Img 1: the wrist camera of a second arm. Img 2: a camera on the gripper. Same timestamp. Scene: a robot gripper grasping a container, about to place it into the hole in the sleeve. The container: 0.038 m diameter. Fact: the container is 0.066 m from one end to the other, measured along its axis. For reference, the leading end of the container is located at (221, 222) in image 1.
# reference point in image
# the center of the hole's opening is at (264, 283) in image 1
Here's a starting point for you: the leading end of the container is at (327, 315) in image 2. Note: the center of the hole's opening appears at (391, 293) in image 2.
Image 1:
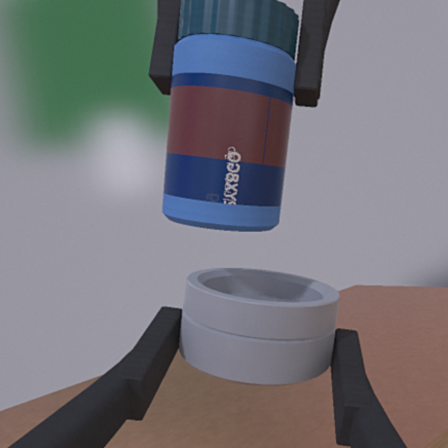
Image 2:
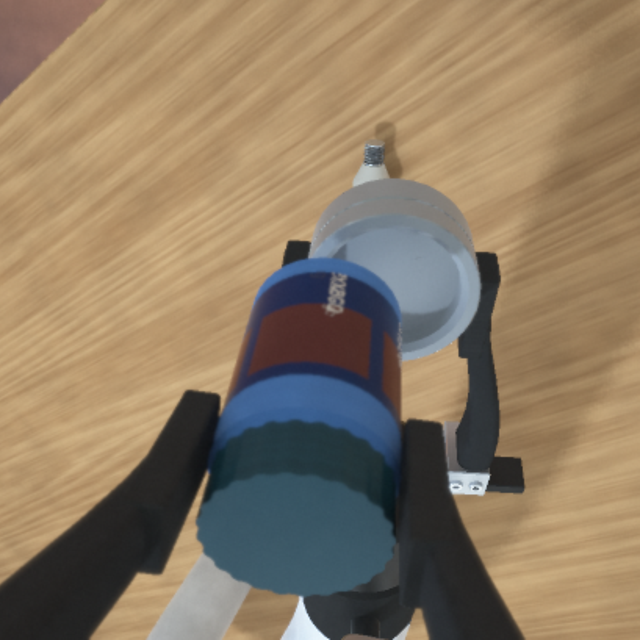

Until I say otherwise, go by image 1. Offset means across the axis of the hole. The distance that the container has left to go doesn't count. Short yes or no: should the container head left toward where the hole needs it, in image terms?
No
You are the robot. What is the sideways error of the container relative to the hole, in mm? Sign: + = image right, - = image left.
-16.3 mm
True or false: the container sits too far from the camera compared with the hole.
True
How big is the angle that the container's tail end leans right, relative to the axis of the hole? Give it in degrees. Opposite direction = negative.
-1
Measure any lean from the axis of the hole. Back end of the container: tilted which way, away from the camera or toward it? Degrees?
Toward the camera, 2°
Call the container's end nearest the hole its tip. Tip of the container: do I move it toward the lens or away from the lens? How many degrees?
Toward the lens, 2°
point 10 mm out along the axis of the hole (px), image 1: (268, 253)
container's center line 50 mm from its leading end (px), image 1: (236, 65)
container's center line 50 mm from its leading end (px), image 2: (305, 468)
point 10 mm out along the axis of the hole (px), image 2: (391, 313)
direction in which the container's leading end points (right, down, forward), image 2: [0.04, -0.56, 0.83]
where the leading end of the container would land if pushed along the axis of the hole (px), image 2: (332, 278)
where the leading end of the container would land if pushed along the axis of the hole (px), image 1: (215, 275)
